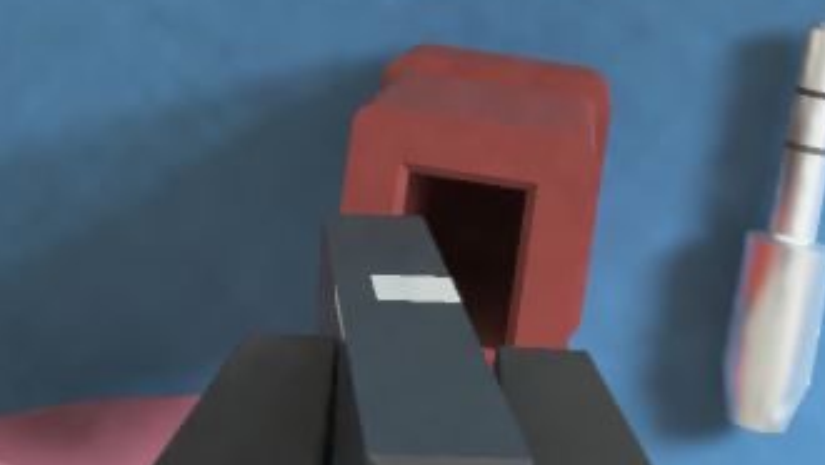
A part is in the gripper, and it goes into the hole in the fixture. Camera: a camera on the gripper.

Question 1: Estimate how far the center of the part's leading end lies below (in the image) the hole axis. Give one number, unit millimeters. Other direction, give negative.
1.0
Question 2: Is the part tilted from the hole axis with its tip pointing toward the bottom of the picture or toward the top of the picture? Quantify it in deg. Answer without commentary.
1.7° up
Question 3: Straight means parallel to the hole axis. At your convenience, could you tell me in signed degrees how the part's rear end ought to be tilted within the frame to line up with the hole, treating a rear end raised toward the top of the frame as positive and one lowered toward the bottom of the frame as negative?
+1.7°
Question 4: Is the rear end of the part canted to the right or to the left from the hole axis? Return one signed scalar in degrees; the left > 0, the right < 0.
-9.3
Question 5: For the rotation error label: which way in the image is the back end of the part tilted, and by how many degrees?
Right, 9.3°
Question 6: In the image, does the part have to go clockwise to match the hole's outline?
Yes.
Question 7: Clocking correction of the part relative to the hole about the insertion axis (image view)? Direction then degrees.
CW 5.2 deg
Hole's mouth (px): [455, 262]
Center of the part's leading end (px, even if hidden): [367, 284]
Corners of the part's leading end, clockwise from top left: [331, 220], [411, 223], [404, 347], [324, 345]
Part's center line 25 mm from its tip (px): [382, 341]
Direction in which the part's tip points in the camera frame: [-0.08, -0.03, 1.00]
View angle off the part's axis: 12.2°
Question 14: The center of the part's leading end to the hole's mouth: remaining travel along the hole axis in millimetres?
Hard to tell from nearly end-on: about 0 to 14 mm. A side view would help.
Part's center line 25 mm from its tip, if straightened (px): [337, 333]
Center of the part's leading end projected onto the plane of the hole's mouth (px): [376, 270]
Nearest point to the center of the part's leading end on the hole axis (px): [450, 276]
